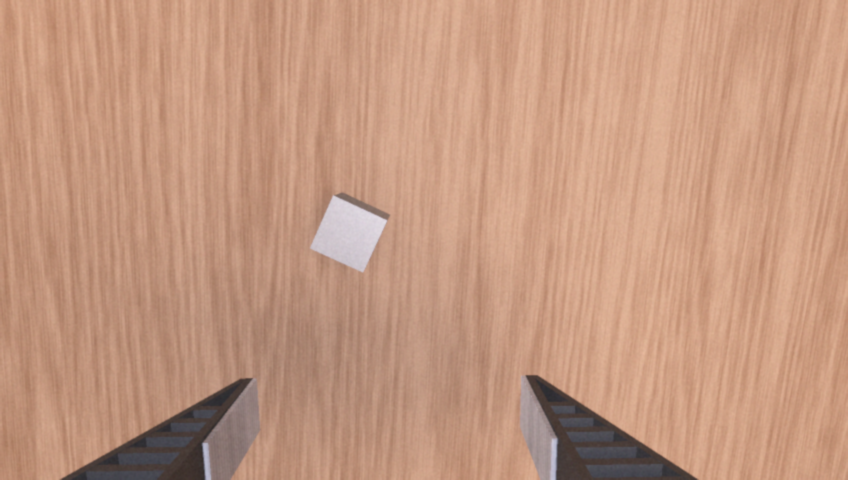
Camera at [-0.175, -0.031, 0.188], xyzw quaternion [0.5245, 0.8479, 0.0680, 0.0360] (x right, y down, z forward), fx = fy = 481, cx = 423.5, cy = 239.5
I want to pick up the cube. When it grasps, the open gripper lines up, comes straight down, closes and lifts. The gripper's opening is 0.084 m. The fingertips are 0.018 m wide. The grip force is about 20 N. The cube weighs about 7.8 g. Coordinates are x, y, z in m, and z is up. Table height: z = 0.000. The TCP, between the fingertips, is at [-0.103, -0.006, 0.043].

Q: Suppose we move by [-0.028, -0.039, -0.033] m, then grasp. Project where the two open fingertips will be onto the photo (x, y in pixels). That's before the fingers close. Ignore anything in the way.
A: [222, 255] and [447, 253]

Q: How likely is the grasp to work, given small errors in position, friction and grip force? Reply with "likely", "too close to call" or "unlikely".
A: likely

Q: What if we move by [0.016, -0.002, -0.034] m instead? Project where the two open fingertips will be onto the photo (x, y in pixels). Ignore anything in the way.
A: [265, 392] and [478, 390]
